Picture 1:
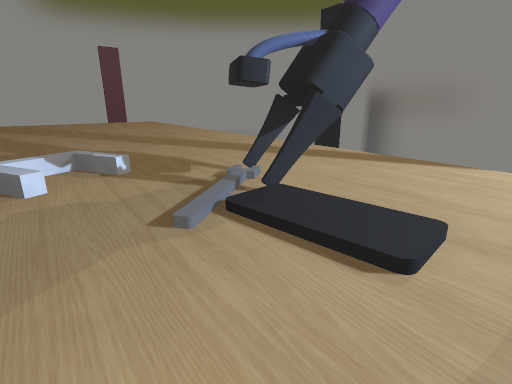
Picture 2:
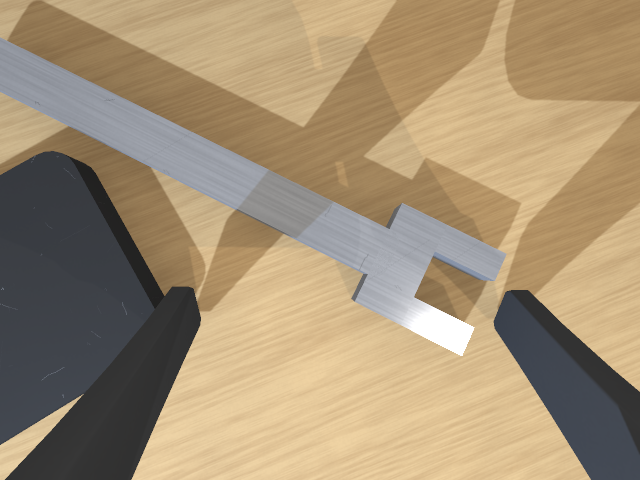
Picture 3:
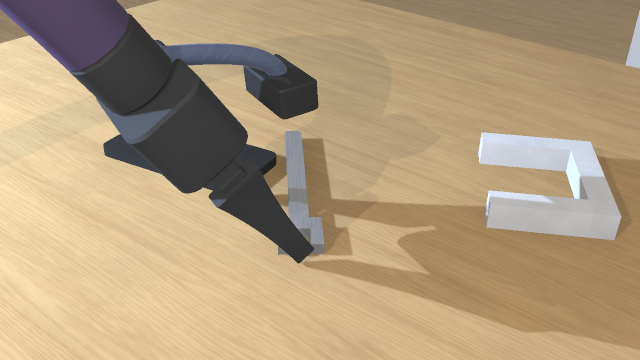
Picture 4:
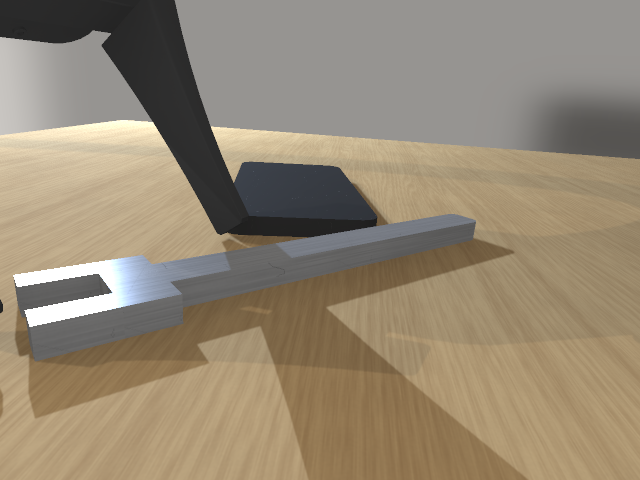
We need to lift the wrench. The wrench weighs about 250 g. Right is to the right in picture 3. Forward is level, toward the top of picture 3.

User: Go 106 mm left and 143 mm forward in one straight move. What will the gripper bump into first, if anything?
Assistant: The phone
